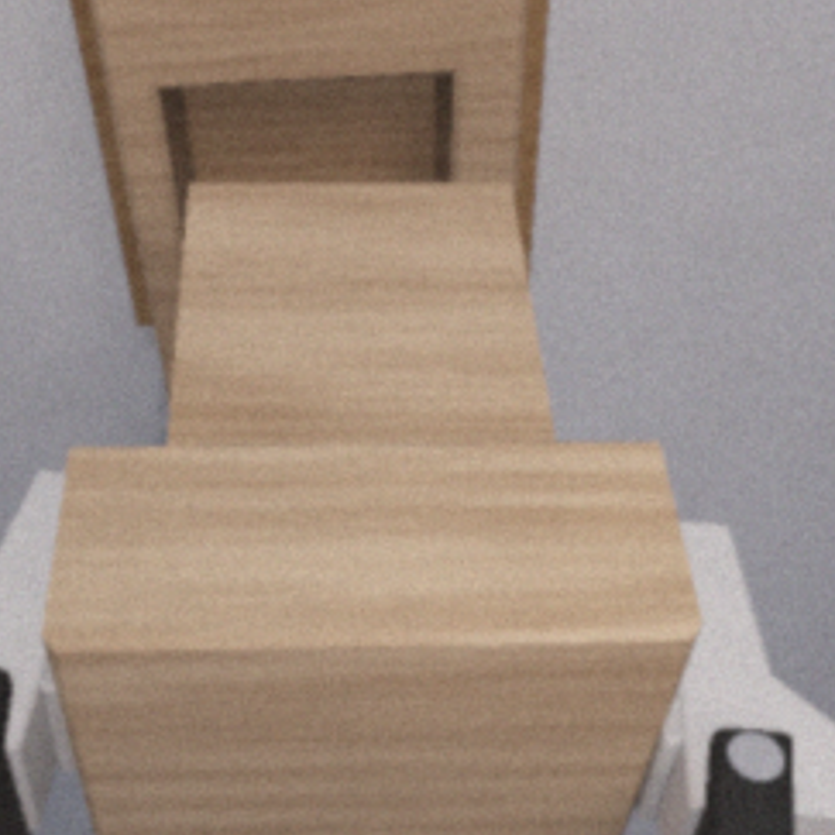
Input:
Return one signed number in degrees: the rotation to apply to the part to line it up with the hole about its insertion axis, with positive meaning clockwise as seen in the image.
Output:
-3
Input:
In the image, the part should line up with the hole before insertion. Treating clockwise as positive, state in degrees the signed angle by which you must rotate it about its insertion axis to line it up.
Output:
-3°
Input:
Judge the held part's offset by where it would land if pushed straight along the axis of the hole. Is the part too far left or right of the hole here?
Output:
right
